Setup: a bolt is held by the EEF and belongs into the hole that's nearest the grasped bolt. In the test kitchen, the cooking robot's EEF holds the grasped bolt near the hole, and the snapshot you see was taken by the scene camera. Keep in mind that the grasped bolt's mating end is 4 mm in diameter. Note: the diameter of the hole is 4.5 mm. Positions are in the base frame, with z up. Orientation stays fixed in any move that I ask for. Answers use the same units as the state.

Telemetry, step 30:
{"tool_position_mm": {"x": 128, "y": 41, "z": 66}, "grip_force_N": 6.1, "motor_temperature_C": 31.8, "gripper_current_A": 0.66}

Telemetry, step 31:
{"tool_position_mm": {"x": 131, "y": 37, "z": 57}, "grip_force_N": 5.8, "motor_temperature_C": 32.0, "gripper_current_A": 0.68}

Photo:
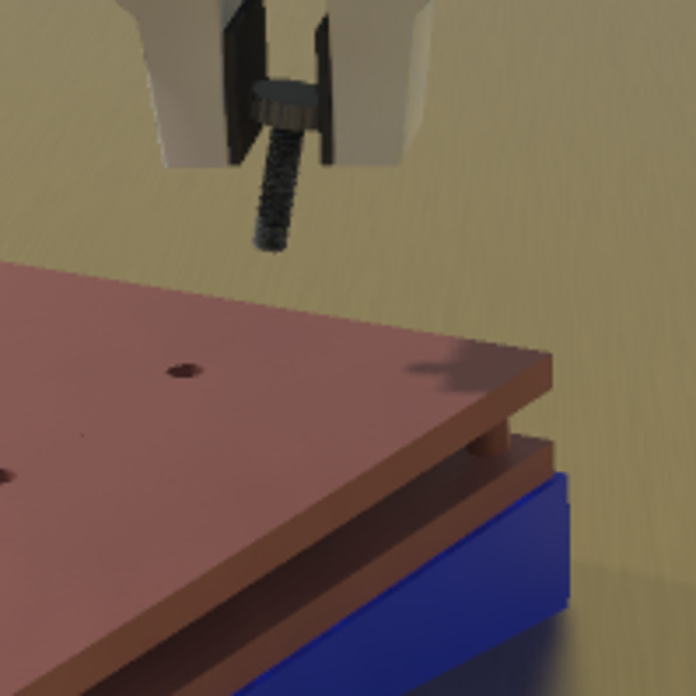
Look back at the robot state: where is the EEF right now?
{"x": 131, "y": 37, "z": 57}
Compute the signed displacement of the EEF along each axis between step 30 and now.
{"x": 3, "y": -4, "z": -9}
